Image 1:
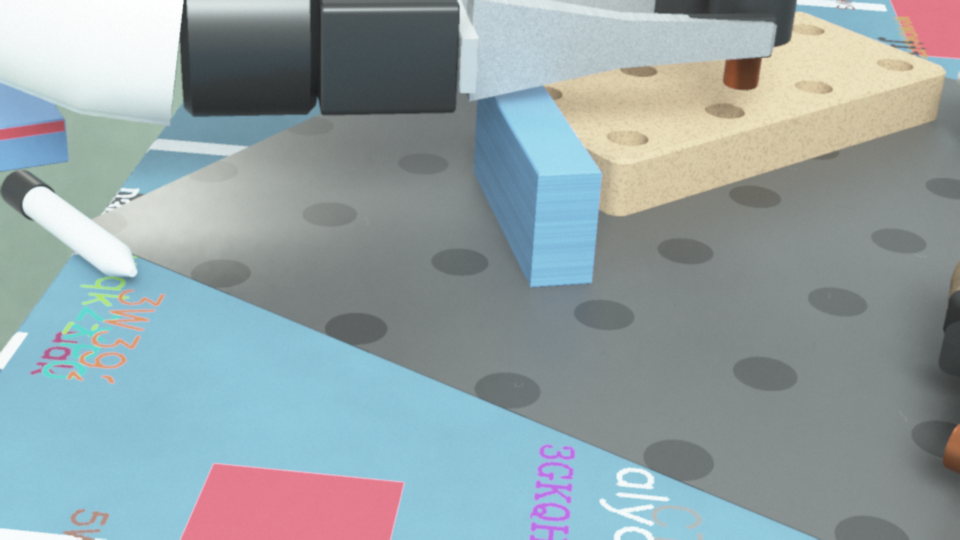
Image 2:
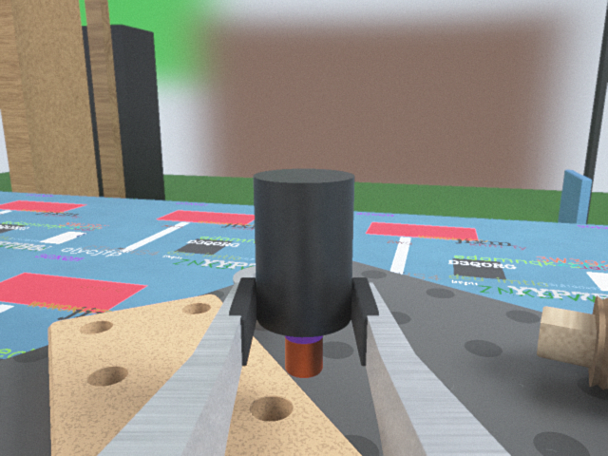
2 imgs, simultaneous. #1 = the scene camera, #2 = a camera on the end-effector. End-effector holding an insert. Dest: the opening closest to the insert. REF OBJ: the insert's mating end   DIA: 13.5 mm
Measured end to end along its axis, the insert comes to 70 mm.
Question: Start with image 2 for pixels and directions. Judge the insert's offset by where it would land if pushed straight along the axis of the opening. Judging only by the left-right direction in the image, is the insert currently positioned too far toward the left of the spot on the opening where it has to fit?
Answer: No

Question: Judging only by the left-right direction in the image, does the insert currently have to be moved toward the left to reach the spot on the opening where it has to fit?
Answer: Yes

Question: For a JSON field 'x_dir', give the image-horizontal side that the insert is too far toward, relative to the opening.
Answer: right
